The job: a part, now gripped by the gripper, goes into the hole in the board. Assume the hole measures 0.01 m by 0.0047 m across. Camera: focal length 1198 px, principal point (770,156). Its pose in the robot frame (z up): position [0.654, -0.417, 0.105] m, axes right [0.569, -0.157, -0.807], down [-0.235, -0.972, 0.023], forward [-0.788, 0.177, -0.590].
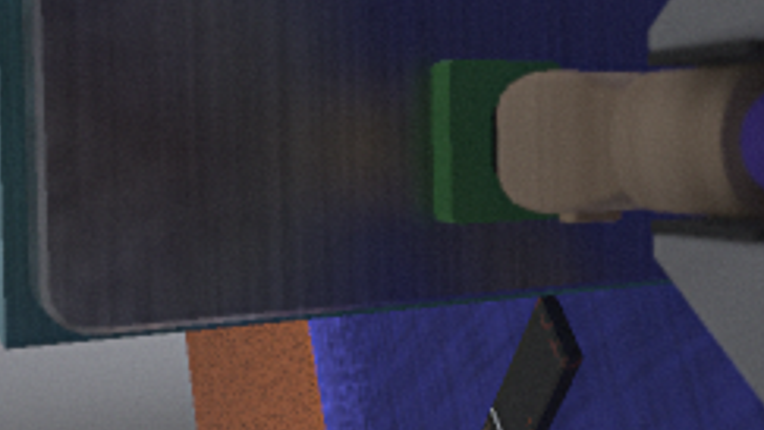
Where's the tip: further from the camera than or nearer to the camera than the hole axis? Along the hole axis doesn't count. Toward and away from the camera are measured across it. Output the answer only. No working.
Nearer

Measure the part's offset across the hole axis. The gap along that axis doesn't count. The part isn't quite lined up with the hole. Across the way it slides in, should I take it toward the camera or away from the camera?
away

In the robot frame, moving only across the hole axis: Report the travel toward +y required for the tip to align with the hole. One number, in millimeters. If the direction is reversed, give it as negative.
0

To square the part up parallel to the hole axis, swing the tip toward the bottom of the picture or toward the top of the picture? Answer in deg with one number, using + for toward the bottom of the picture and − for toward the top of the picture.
0

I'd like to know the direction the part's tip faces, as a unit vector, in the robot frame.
[-0.97, 0.24, 0.00]

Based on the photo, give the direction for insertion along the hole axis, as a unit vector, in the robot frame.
[-0.97, 0.24, 0.00]

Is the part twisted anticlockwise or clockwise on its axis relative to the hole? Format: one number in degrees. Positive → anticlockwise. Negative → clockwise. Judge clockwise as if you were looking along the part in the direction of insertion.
0

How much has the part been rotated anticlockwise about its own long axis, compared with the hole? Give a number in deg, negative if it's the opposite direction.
0

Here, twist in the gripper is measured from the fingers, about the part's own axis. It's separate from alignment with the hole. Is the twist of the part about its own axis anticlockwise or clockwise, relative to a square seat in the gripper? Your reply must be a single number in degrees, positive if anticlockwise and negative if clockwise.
0

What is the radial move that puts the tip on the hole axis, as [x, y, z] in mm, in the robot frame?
[0.0, 0.1, -3.8]
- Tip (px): (509,142)
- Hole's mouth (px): (508,140)
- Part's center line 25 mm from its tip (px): (606,141)
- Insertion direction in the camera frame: [-0.59, 0.00, 0.81]
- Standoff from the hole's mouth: 9 mm
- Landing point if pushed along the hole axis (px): (481,142)
